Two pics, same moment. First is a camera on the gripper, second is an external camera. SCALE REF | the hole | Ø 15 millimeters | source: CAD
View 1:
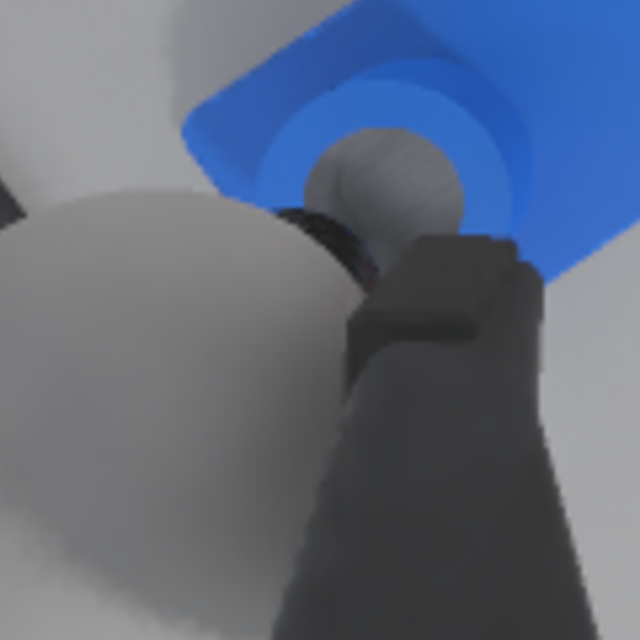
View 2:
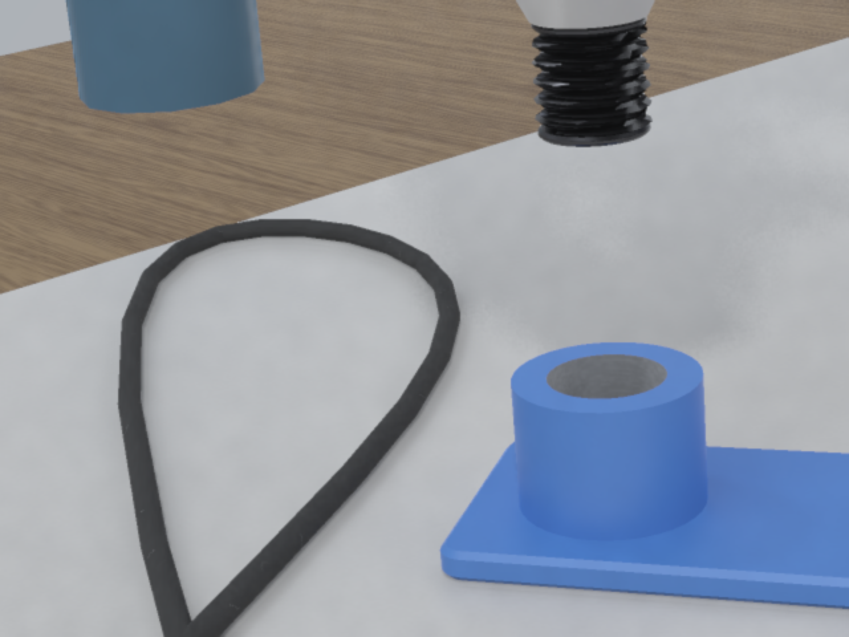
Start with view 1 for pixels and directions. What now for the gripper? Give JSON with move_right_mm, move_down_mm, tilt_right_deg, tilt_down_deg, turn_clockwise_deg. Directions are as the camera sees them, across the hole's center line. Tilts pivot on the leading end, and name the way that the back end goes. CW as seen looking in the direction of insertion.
{"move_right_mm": -0.2, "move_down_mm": 0.0, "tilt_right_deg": 0, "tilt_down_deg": 0, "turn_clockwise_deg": 0}
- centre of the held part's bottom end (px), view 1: [293, 294]
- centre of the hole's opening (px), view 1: [383, 204]
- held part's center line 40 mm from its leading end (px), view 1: [72, 504]
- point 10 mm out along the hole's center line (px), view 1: [358, 229]
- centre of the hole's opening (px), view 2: [606, 375]
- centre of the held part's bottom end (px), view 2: [594, 133]
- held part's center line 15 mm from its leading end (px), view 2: [588, 7]
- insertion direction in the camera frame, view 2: [0.08, 0.94, 0.33]
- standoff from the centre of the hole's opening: 31 mm
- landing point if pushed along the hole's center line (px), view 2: [607, 376]
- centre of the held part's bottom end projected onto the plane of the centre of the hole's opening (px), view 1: [385, 204]
